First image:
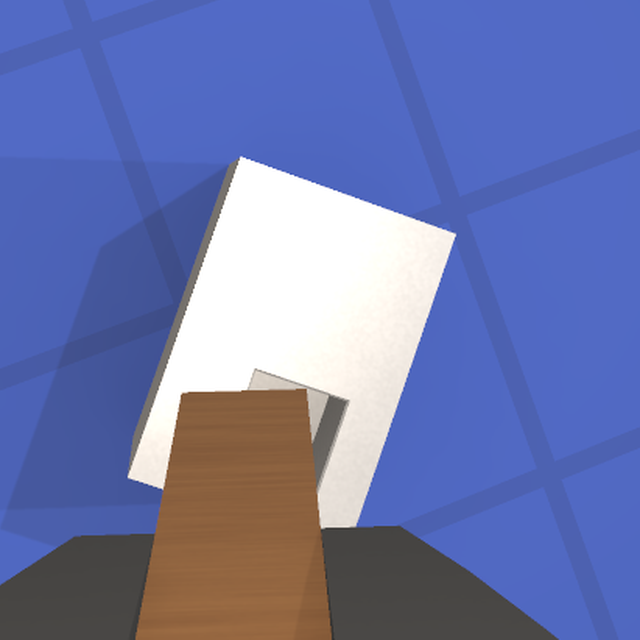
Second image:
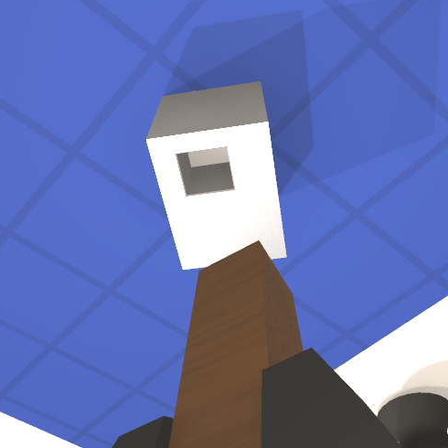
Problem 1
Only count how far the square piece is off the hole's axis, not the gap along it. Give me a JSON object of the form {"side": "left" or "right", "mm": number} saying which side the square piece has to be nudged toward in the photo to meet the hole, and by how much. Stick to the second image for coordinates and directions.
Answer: {"side": "left", "mm": 11}

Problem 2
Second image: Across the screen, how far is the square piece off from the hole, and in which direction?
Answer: 11 mm to the right

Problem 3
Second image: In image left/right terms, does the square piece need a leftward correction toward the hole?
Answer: Yes

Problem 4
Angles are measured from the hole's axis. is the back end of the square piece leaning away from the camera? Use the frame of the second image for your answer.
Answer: no

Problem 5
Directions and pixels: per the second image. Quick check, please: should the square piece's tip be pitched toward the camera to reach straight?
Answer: Yes

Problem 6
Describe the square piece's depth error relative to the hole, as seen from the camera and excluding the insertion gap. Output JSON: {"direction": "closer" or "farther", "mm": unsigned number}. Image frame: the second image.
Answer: {"direction": "farther", "mm": 1}

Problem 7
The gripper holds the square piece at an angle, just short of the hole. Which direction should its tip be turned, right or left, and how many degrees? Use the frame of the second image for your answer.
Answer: Left, 2 degrees

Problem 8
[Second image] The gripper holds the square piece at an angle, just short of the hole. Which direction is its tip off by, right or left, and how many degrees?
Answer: Right, 2 degrees

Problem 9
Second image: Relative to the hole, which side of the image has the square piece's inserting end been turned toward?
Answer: Right

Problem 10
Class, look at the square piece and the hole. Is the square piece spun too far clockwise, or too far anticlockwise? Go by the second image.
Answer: anticlockwise

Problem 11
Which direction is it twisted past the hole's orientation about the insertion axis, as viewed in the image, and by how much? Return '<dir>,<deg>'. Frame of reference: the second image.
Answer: counterclockwise,21

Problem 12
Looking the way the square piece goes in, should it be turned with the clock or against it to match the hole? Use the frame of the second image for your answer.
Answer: With it
